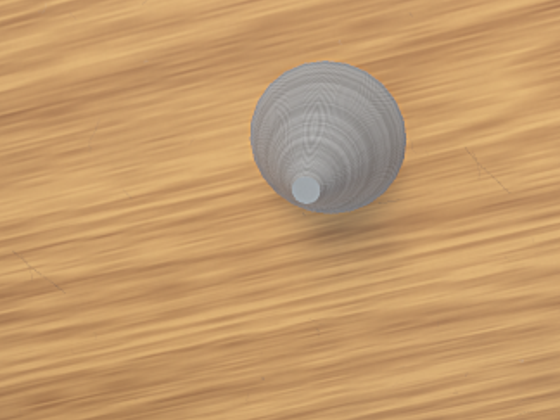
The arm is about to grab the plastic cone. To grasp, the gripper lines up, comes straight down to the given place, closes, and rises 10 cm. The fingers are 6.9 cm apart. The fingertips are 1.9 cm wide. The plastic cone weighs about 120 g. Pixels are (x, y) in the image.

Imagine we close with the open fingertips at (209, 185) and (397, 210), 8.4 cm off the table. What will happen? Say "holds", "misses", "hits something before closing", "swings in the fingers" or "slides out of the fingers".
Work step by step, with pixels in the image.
Way in: clear.
Between the pads: nothing. They close 0.2 cm short of it.
Answer: misses
